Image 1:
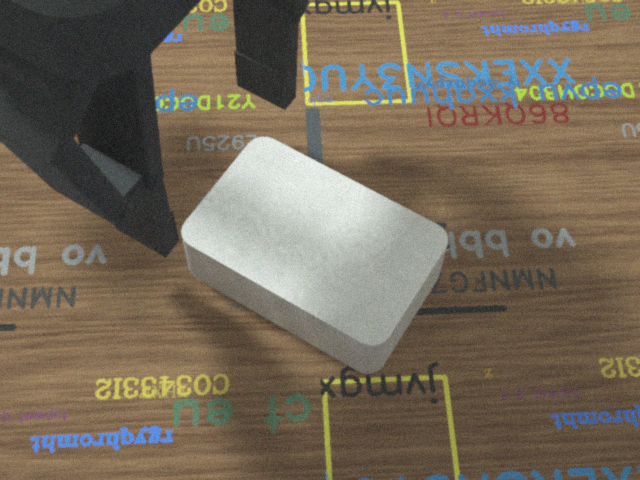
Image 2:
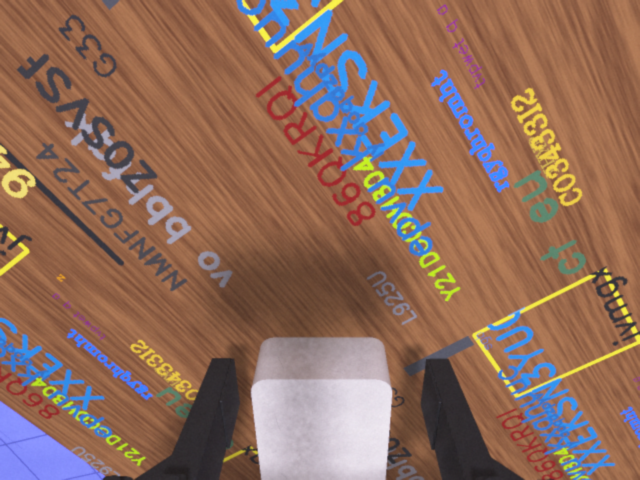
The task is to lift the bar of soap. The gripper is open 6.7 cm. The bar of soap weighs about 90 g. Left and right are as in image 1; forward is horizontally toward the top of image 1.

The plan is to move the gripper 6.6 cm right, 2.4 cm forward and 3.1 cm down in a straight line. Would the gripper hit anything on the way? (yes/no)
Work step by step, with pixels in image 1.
Path of the gripper's tip: (209, 159) to (382, 157)
Height above the table: 3.1 cm to 0.0 cm
After 1.6 cm, a finger hits the bar of soap at (186, 220).
Answer: yes
